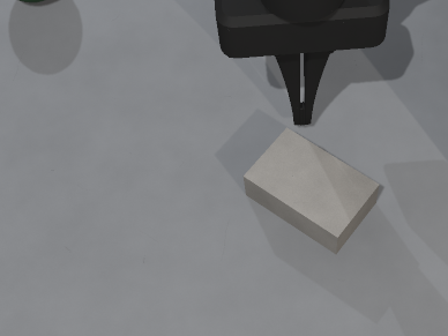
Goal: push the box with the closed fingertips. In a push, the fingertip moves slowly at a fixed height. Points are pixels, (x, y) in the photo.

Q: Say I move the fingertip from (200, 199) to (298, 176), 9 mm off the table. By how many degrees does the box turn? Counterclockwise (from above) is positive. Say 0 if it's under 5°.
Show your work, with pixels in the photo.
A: In the photo, it goes mostly right.
The center of mass is at (311, 189).
The push's line passes above the center of mass.
Pushing right, above the center of mass, turns it clockwise.
Answer: -23
